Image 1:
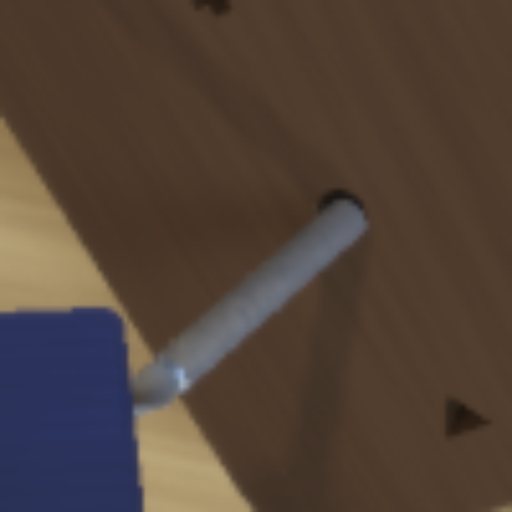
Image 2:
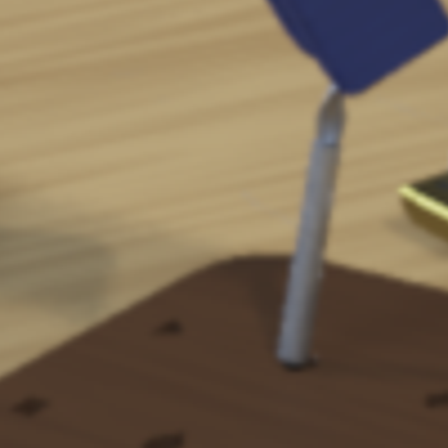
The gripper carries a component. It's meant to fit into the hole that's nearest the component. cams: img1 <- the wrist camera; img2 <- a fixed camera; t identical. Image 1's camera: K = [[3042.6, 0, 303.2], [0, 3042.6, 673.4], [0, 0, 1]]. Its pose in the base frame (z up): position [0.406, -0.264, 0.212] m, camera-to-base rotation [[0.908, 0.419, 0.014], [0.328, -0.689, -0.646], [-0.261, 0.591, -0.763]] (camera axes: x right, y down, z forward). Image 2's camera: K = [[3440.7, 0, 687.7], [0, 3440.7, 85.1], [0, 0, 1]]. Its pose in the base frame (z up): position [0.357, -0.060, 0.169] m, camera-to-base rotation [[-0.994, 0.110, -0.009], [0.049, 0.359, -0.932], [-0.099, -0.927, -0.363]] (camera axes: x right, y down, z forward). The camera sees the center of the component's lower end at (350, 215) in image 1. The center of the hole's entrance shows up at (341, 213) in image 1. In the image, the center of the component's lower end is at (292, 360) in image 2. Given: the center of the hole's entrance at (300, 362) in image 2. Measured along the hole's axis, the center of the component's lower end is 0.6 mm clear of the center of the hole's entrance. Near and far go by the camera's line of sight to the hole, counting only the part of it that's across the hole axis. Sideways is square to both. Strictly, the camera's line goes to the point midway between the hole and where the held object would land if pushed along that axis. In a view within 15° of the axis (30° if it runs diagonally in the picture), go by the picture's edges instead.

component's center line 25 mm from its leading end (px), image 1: (154, 387)
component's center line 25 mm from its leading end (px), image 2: (329, 128)
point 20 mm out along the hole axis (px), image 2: (273, 187)
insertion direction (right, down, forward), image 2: [0.10, 0.93, 0.36]
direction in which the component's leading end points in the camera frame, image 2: [-0.17, 0.97, 0.16]
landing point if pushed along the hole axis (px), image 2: (293, 365)
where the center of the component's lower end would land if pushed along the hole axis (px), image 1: (352, 212)
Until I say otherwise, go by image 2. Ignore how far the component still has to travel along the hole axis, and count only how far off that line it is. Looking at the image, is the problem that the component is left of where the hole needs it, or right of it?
It's left of it.
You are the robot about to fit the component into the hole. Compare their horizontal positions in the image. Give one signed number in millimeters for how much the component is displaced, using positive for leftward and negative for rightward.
+1 mm
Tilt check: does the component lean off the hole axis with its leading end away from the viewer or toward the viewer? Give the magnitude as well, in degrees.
toward, 9°
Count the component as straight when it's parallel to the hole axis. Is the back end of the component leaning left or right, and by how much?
Right, 17°
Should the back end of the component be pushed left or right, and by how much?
Left, 17°
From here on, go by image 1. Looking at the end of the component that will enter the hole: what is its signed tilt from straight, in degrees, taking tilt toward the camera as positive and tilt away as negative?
13°
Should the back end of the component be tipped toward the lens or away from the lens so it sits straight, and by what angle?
Toward the lens, 13°
